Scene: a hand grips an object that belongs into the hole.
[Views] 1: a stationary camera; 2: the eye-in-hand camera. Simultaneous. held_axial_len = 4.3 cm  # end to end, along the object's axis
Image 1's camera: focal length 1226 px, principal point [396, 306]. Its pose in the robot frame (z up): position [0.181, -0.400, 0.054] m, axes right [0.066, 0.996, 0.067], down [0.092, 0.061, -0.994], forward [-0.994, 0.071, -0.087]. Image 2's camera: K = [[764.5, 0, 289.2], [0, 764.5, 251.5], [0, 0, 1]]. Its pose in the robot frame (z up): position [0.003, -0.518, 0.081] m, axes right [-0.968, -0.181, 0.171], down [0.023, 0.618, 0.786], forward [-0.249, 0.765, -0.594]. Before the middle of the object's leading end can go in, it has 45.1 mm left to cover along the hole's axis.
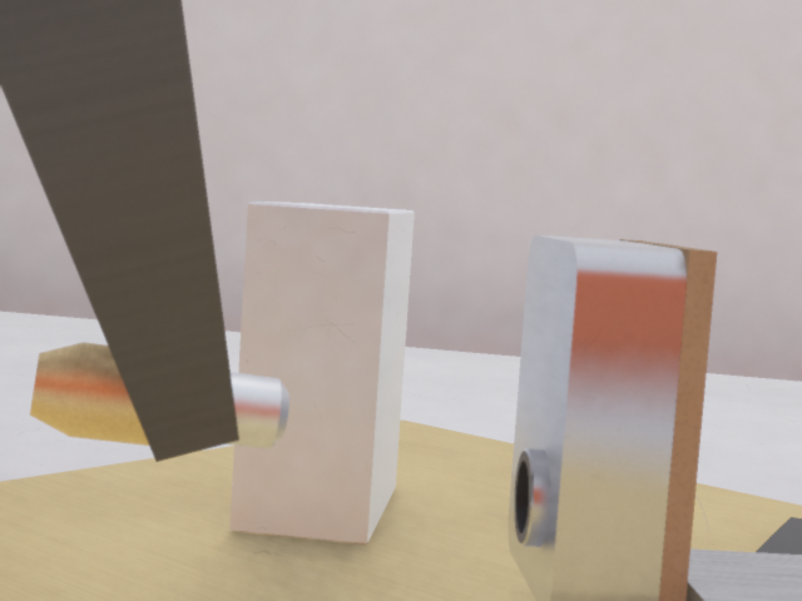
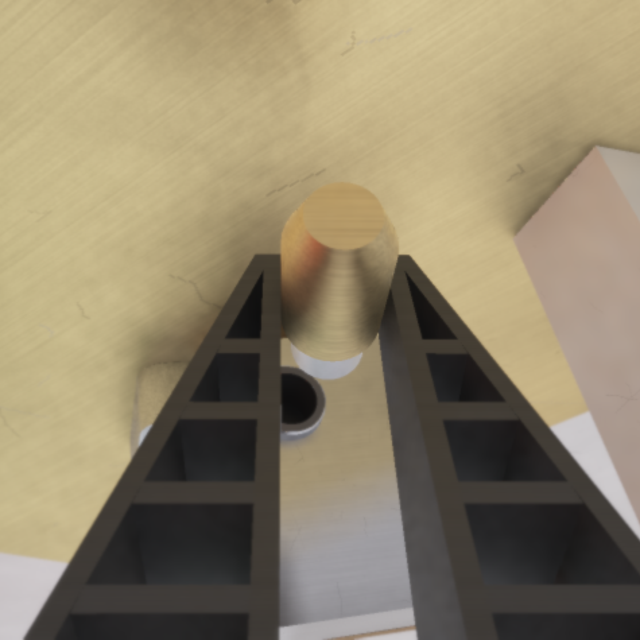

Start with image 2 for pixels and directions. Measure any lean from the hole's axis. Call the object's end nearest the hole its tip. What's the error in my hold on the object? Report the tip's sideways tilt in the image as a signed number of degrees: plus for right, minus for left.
7°

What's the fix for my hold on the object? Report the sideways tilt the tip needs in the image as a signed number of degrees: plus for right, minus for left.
-7°

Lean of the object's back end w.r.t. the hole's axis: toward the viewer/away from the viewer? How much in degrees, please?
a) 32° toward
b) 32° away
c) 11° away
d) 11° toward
d

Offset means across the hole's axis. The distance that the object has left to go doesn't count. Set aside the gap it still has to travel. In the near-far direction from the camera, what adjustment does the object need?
Move it farther from the camera.

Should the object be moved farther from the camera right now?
Yes
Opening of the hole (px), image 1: [522, 496]
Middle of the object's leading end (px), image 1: [283, 415]
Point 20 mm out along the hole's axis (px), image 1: [415, 491]
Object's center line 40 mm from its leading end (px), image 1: [54, 386]
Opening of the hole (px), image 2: [289, 398]
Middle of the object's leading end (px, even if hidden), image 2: [326, 349]
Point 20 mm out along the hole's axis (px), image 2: [306, 354]
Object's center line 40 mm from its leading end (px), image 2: [341, 228]
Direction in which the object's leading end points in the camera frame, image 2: [-0.01, 0.52, 0.86]
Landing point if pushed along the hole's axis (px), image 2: [282, 454]
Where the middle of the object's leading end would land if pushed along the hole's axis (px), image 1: [531, 428]

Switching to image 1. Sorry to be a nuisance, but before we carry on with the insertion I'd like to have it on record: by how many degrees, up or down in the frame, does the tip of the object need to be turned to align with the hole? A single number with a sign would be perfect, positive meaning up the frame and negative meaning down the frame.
+4°

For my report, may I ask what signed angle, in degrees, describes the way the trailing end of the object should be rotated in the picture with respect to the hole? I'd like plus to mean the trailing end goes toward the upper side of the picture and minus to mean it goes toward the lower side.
-4°
